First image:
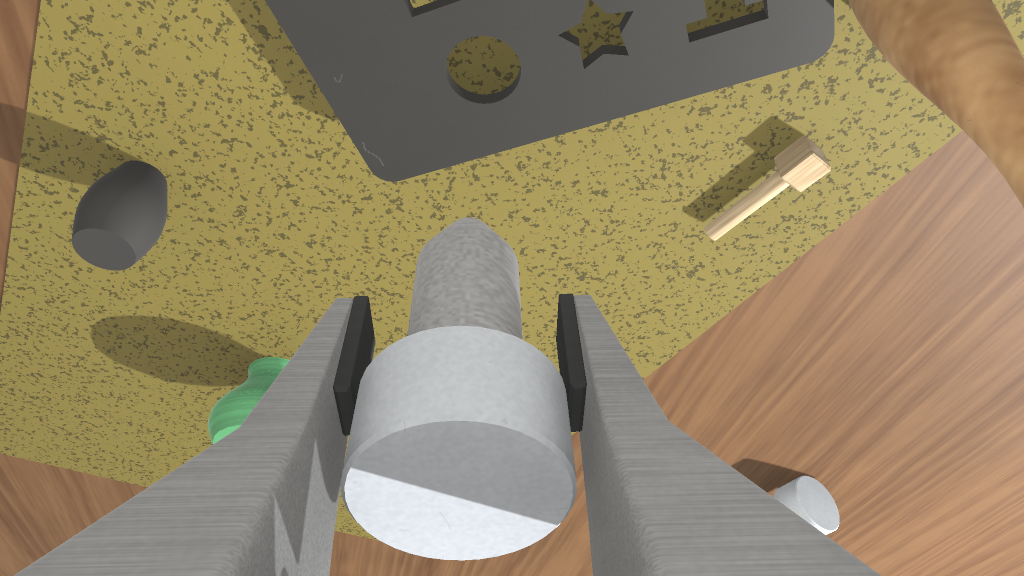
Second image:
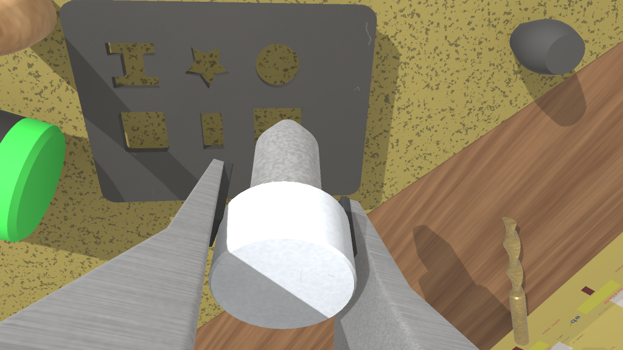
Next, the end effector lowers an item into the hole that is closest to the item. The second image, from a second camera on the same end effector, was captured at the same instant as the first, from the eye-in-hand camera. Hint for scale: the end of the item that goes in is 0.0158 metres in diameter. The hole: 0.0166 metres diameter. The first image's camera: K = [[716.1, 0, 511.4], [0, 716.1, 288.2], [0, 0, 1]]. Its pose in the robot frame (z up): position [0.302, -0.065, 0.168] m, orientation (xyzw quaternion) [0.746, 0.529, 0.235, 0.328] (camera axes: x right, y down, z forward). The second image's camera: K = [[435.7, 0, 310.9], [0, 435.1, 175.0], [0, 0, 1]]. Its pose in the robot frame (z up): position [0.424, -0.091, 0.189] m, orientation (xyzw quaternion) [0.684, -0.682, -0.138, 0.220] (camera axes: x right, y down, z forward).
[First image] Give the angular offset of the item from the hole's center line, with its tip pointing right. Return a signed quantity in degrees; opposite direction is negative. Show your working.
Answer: Tip at (469, 235)
50 mm back along its center line: (459, 486)
If it were straight, that would be at (453, 525)
The difference has a component of 5.0 px right
At about 8.72 px/mm, that's 5.0 / 8.72 = 0.6 mm
Its rear end leans asin(0.6 / 50) = 1° that way, so its tip points left
Final answer: -1
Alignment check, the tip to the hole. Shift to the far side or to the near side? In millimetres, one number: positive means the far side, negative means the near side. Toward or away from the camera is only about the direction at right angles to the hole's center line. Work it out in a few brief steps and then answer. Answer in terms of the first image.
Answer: The first image: tip at (469, 235), hole at (483, 71)
The second image: tip at (287, 130), hole at (277, 66)
Let g be the gap along the axis, d the offset away from the first image's camera, and s the offset to the right in the first image
s ≈ -1.2 mm
In the first image it looks 26.2 mm out along the axis: 0.51 g + 0.86 d + 0.01 s = 26.2
In the second image it looks 16.9 mm out along the axis: 0.27 g - 0.81 d - 0.52 s = 16.9
Solving: g = 54.6 mm, d = -1.9 mm
Final answer: 1.9
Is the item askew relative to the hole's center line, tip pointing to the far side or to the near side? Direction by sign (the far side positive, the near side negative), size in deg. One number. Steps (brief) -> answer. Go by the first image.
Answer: If it were straight, the item would be seen about 43° from end-on
It's seen about 34° from end-on
Its rear end leans 43 - 34 = 9° to the near side, so its tip points to the far side
Final answer: 9
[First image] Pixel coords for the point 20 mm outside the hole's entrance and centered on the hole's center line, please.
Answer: (480, 124)
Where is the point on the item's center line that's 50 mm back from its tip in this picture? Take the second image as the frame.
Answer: (283, 281)
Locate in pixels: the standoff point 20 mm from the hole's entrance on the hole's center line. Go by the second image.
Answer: (280, 82)
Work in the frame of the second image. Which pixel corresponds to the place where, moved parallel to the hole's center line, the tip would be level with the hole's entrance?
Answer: (278, 72)
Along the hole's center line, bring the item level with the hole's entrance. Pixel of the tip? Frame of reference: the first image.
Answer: (478, 62)
